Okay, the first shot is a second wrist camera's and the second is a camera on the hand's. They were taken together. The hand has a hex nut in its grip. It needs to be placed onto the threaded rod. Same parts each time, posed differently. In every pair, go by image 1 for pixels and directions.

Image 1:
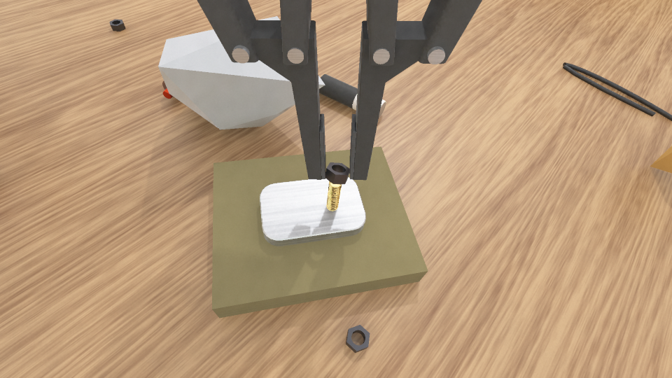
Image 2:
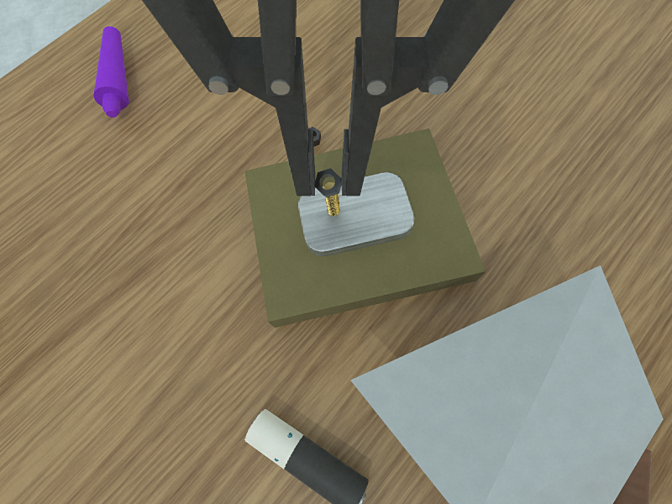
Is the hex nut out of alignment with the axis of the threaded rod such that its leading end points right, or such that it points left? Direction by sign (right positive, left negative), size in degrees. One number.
-6
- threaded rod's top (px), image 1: (335, 181)

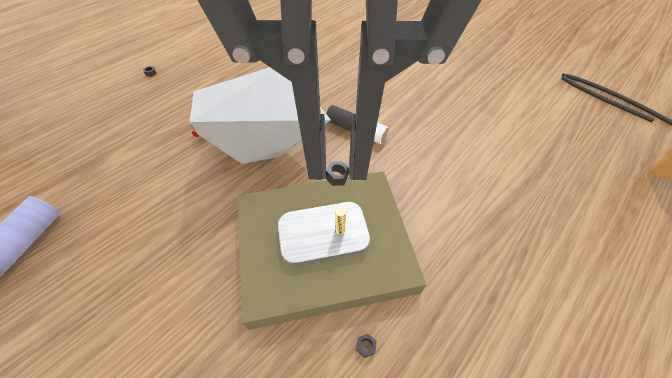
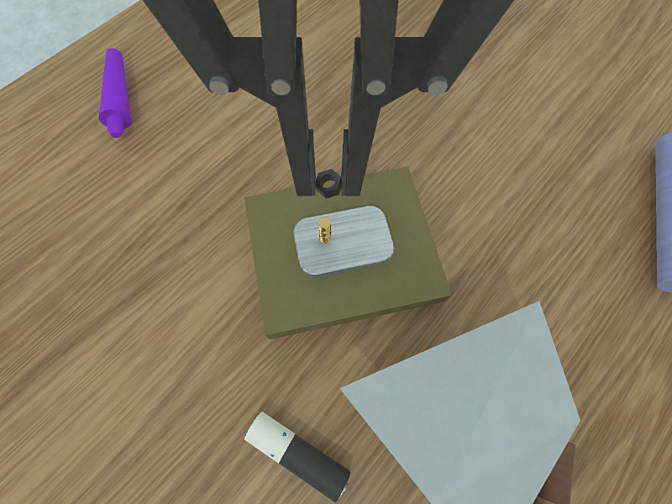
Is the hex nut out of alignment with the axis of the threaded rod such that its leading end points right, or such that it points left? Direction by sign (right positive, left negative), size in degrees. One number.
-12
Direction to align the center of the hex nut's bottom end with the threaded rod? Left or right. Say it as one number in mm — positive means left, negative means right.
-2
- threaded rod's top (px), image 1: (340, 211)

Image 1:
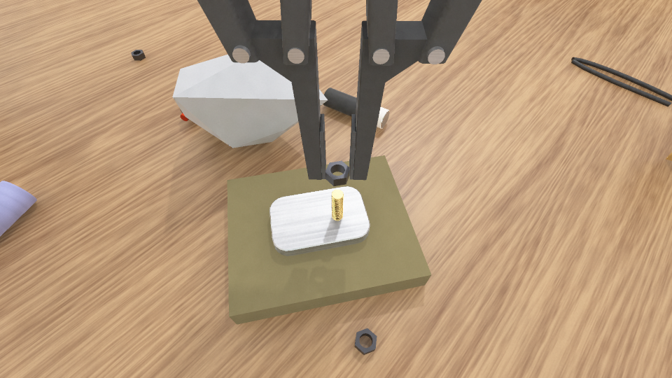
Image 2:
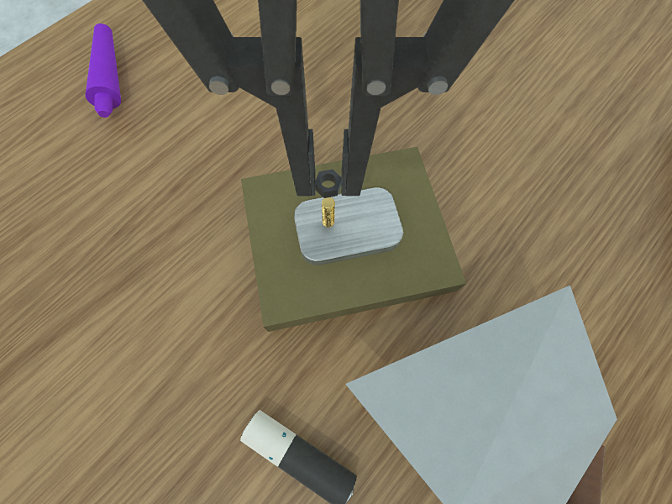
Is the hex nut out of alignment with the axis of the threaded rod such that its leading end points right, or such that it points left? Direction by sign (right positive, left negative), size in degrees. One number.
0
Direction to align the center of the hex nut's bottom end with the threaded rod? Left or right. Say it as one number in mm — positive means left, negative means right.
0
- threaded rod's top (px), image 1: (337, 193)
